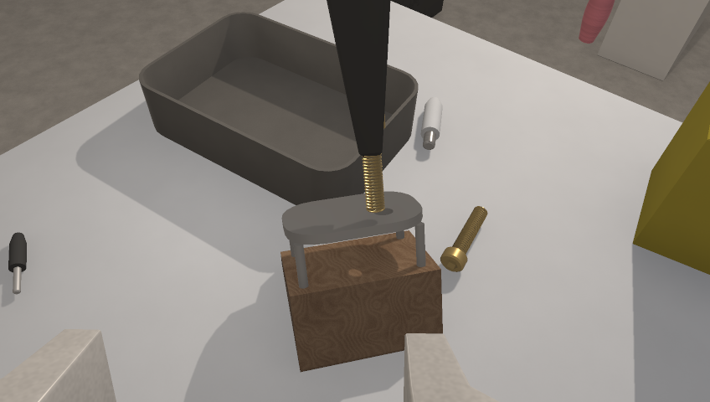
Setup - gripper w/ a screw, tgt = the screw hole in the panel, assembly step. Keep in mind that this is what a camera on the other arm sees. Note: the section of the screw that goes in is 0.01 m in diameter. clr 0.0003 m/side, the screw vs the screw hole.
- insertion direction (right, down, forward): [0.08, 0.94, 0.34]

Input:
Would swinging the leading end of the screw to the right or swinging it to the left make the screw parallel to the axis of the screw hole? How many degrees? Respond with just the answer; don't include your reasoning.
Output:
0 degrees
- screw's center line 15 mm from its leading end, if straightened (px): (373, 181)
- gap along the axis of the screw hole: 6.1 mm
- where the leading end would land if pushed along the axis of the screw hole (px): (376, 220)
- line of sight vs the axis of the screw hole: 68 degrees
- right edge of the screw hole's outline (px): (393, 210)
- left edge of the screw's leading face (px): (366, 209)
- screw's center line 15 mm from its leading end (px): (373, 181)
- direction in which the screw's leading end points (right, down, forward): [0.08, 0.94, 0.34]

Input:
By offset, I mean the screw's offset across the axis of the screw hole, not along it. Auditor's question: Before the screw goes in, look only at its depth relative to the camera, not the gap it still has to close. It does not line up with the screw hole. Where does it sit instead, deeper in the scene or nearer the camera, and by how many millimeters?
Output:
Nearer the camera, 11.5 mm
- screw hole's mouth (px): (383, 211)
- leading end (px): (375, 209)
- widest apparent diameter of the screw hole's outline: 19 px
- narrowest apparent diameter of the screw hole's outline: 7 px
